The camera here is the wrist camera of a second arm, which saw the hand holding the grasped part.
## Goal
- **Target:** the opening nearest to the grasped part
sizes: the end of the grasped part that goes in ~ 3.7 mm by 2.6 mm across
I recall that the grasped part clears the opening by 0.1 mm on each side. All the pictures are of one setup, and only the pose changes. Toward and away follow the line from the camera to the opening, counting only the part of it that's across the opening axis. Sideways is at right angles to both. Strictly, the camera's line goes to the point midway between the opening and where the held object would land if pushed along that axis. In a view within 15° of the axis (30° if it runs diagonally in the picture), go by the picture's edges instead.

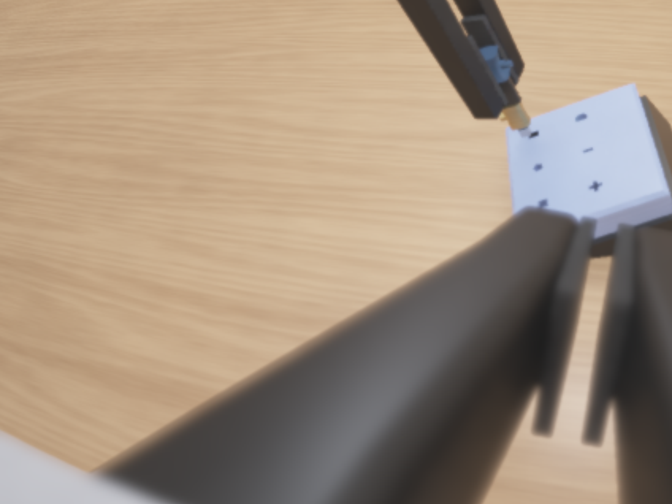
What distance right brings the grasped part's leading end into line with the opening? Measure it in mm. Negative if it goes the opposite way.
2.2
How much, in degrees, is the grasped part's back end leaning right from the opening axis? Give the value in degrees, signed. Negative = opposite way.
-0.7
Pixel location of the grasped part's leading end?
[526, 134]
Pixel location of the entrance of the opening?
[533, 134]
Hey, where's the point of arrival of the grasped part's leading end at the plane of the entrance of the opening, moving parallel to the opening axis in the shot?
[527, 136]

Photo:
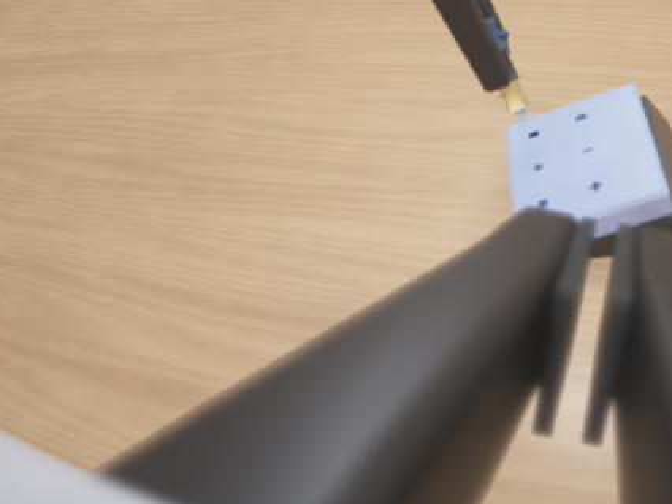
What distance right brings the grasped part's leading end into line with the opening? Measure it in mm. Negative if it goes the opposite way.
0.4
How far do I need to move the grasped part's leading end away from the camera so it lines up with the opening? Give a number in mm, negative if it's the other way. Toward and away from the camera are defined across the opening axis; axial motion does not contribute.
1.1
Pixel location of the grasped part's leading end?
[524, 120]
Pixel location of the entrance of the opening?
[533, 134]
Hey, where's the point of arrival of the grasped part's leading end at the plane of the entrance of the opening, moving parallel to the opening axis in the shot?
[533, 136]
